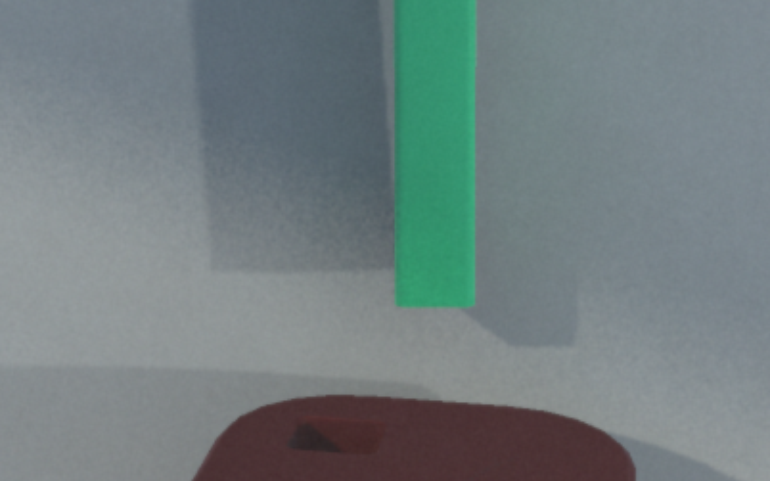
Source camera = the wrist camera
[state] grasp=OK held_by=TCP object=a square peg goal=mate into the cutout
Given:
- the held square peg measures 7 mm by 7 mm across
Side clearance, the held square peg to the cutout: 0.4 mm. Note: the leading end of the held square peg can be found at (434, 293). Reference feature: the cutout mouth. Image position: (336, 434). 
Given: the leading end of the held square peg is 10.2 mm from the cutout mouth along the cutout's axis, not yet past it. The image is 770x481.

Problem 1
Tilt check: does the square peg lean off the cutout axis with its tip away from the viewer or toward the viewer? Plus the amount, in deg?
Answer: away, 2°
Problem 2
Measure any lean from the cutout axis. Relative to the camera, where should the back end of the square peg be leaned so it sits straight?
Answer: Away from the camera
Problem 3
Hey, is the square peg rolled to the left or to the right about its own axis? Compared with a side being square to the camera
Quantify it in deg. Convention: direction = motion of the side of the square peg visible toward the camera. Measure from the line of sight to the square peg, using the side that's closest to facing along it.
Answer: 0°
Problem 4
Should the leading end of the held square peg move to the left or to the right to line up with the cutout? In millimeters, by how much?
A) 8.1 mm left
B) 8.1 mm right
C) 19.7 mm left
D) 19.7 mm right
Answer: A
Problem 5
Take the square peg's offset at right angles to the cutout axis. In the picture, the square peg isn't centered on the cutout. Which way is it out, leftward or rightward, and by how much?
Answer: Rightward, 8.1 mm
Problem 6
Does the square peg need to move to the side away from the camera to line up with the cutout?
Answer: No
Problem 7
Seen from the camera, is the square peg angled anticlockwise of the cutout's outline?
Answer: Yes
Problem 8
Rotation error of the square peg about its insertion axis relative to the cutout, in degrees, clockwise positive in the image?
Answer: -6
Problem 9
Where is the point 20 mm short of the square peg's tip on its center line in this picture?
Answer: (434, 73)
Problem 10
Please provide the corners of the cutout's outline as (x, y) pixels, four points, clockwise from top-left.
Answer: (299, 415), (387, 421), (375, 454), (284, 447)
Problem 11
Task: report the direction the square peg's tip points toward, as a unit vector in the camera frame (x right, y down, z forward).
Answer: [0.00, 0.99, 0.15]
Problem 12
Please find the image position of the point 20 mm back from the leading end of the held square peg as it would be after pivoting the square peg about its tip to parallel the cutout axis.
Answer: (443, 72)
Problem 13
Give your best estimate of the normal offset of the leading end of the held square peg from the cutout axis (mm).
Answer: 11.4 mm
